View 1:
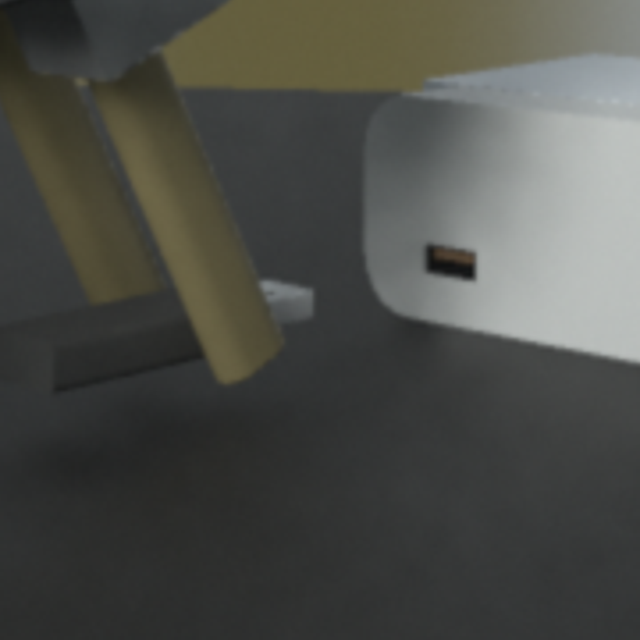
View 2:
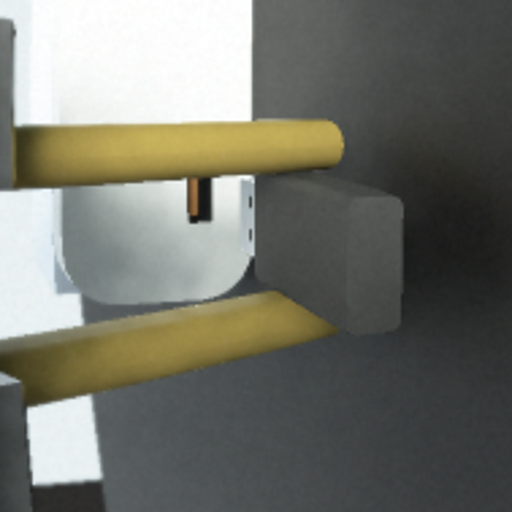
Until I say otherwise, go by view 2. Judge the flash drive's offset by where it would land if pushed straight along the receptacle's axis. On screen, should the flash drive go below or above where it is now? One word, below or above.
above

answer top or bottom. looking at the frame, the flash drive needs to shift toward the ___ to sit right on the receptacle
top

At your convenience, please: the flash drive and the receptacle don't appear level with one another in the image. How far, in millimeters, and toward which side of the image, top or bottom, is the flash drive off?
Toward the bottom, 0.8 mm

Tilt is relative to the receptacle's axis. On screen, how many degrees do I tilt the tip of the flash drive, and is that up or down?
2°, down

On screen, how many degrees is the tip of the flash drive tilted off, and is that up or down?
2°, up
